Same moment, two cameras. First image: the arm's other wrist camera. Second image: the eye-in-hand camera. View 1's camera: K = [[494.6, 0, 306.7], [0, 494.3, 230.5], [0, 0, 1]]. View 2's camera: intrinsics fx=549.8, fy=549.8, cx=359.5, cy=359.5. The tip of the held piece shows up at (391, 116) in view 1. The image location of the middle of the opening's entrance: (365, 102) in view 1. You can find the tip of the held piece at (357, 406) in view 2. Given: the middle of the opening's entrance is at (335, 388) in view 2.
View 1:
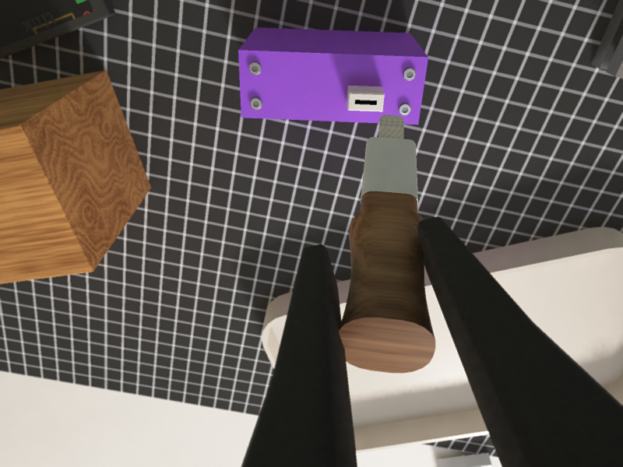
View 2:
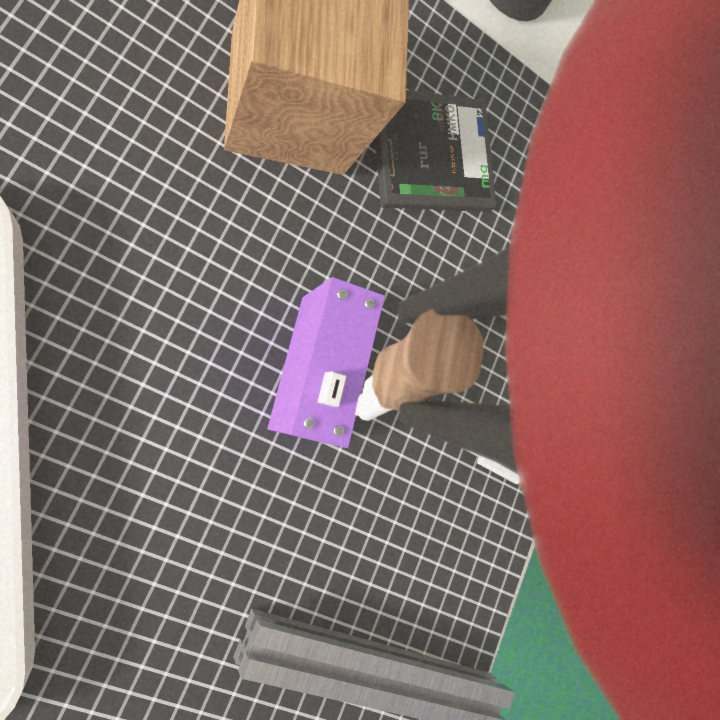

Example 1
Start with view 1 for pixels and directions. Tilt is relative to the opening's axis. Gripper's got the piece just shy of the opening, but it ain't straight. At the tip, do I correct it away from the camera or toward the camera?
Away

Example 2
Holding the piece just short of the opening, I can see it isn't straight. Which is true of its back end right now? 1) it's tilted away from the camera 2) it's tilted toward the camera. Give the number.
1

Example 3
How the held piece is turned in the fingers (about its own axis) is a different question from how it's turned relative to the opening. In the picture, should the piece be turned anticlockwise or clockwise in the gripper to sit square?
anticlockwise

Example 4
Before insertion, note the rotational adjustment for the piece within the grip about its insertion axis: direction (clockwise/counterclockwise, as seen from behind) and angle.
Counterclockwise, 15°

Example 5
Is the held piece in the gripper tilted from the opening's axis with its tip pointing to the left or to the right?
Right

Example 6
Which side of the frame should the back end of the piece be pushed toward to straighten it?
Right

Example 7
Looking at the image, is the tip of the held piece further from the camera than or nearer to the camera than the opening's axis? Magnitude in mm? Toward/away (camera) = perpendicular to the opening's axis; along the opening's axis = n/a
0.2 mm nearer

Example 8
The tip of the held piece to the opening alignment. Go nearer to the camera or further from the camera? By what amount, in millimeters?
0.2 mm further
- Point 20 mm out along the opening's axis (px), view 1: (370, 122)
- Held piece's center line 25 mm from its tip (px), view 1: (390, 164)
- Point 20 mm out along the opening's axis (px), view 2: (355, 387)
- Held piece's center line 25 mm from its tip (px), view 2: (376, 394)
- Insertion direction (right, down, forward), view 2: [-0.36, 0.08, 0.93]
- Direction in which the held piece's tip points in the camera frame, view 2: [-0.22, 0.22, 0.95]
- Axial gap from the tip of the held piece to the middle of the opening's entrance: 20.5 mm
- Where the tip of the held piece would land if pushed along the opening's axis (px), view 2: (337, 406)
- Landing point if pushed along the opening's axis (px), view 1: (384, 95)
